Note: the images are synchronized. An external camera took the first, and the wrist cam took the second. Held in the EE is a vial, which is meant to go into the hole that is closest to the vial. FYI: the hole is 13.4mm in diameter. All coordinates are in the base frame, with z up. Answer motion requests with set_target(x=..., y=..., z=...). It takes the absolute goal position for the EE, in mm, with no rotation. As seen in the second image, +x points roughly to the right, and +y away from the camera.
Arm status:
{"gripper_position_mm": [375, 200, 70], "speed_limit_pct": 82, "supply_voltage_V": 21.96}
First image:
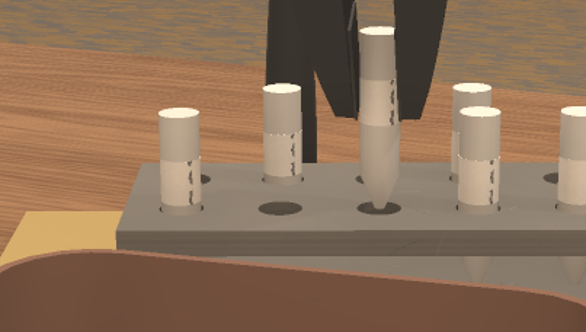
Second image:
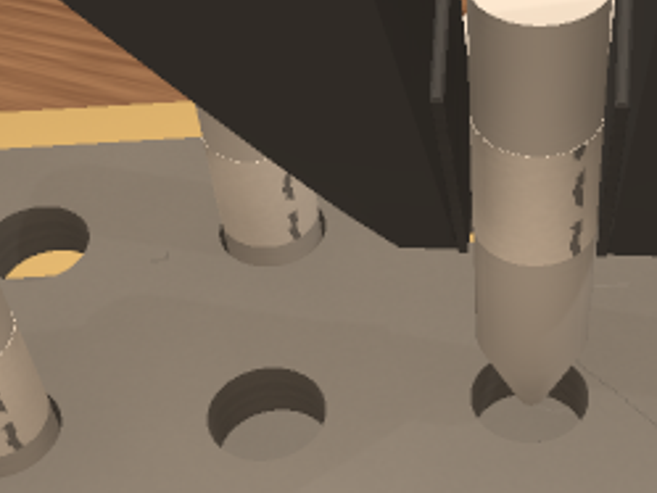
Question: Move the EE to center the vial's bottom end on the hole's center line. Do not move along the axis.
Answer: set_target(x=375, y=200, z=70)
